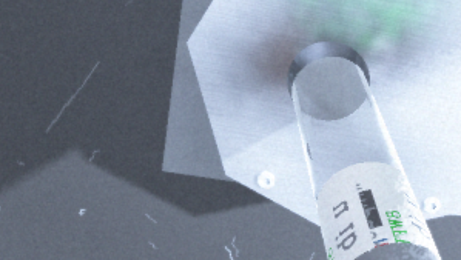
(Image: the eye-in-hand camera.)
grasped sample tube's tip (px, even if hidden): [329, 88]
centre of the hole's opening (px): [328, 81]
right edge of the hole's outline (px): [370, 77]
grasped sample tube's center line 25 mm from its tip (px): [346, 143]
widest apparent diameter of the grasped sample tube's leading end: 68 px
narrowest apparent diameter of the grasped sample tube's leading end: 57 px
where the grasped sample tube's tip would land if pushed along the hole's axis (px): [327, 75]
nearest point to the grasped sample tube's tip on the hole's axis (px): [330, 94]
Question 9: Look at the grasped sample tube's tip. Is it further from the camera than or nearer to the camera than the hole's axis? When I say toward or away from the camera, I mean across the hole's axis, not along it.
nearer
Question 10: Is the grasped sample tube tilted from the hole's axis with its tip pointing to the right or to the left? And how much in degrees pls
6 degrees left
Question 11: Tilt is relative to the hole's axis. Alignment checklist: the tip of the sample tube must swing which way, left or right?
right
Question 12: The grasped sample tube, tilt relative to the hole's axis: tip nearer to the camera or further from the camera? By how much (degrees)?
13 degrees nearer
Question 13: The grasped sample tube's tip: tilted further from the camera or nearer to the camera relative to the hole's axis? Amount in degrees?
13 degrees nearer
